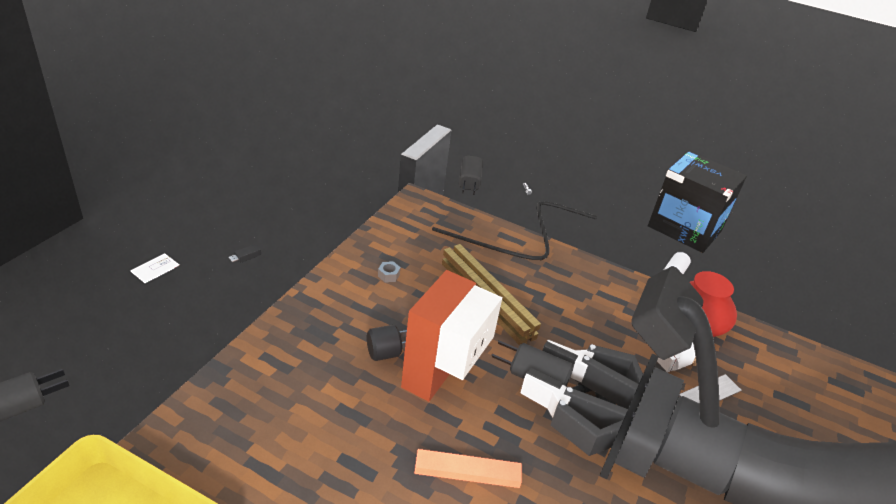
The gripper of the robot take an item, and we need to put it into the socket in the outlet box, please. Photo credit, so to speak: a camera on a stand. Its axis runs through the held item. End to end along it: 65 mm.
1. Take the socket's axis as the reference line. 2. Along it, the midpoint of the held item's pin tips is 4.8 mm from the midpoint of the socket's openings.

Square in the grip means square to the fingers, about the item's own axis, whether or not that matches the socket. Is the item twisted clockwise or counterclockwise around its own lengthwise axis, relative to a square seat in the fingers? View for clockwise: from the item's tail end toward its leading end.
counterclockwise
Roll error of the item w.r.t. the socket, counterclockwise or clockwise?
counterclockwise
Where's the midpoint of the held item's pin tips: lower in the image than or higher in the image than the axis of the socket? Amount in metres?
higher, 0.005 m
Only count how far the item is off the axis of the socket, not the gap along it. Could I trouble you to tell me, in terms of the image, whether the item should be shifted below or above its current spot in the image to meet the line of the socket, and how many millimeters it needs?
Below, 5 mm
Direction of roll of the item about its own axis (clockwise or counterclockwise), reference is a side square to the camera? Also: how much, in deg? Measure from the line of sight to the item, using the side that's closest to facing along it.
Unclear from this view: somewhere between 24° clockwise and 4° counterclockwise. A closer look or another angle would help.
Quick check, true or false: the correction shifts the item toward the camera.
True
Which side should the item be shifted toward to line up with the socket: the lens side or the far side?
the lens side
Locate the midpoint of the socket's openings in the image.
(478, 347)
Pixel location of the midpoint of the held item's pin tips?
(494, 348)
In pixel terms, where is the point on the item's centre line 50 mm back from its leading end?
(550, 372)
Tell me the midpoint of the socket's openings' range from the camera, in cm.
54.4 cm
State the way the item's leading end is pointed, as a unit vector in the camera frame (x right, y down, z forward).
[-0.89, -0.35, 0.28]
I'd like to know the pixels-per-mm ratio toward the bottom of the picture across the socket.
1.3
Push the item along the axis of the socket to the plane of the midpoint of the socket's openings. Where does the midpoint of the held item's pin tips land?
(489, 346)
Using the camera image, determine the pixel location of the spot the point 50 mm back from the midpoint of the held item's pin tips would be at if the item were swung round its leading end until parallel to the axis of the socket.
(549, 374)
